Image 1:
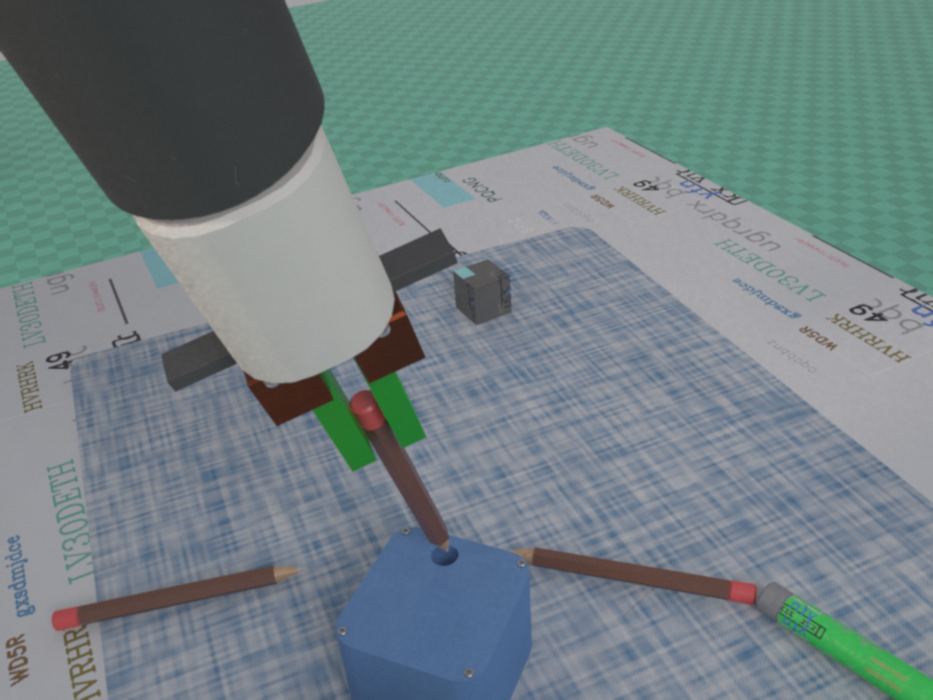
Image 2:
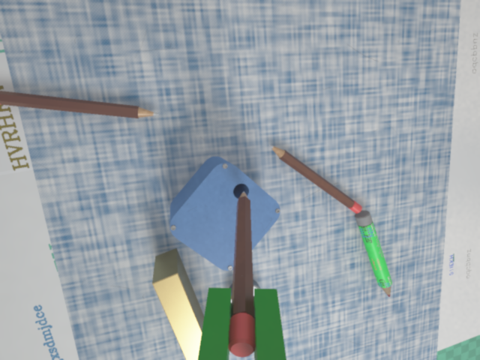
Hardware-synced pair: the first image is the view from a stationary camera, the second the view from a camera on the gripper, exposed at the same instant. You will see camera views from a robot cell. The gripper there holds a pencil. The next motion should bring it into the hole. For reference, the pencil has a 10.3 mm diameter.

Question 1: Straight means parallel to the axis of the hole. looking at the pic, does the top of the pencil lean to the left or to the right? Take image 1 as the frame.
left
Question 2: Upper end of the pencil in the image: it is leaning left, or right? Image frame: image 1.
left
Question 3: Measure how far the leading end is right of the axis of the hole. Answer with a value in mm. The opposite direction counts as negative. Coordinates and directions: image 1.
1
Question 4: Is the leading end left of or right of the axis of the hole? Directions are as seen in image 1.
right
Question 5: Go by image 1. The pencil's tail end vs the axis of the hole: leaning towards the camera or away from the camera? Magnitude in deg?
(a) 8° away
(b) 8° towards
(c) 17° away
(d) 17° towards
d
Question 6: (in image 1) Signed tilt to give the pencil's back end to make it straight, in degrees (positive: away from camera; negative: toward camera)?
+17°
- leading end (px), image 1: x=447, y=550
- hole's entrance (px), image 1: x=444, y=555
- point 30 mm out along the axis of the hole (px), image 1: x=439, y=508
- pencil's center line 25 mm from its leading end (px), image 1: x=434, y=527
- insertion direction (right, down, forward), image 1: [0.06, 0.82, 0.57]
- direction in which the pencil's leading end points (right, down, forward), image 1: [0.22, 0.58, 0.78]
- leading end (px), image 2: x=243, y=192
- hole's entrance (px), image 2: x=241, y=191
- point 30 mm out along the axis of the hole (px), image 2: x=251, y=200
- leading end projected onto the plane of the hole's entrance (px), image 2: x=242, y=191
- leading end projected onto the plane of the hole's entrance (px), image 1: x=447, y=554
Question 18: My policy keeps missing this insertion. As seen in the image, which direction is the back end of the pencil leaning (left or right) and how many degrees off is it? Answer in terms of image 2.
Left, 14 degrees
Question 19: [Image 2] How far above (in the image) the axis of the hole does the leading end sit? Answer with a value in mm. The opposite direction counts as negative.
0
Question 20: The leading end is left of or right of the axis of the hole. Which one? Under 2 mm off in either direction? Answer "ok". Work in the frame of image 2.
ok
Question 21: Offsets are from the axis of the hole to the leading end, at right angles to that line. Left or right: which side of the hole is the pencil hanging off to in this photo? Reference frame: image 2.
right
